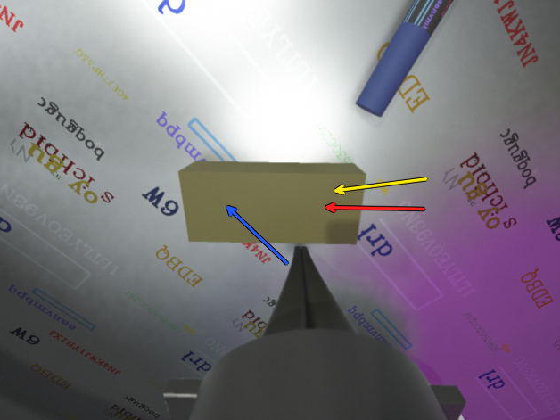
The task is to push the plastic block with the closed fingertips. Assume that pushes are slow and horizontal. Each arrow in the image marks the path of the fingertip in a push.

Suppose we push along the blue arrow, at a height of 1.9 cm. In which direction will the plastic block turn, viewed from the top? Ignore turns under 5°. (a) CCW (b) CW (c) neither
b
